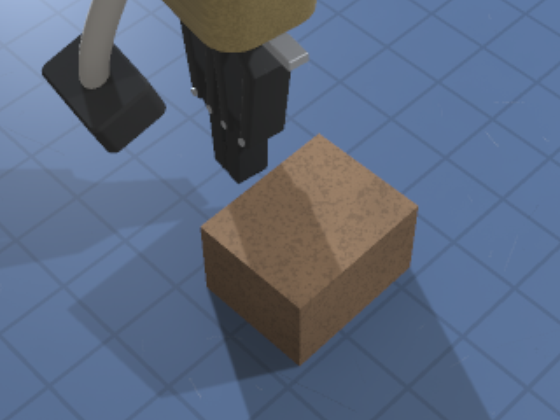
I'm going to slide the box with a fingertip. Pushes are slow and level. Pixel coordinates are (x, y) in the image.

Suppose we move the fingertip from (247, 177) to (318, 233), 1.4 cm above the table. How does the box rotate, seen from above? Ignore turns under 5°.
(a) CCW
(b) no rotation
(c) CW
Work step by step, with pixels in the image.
In the image, it goes mostly right.
The center of mass is at (309, 247). Projected to the push's height, it's at (309, 262).
The push's line passes above the center of mass.
Pushing right, above the center of mass, turns it clockwise.
Answer: c
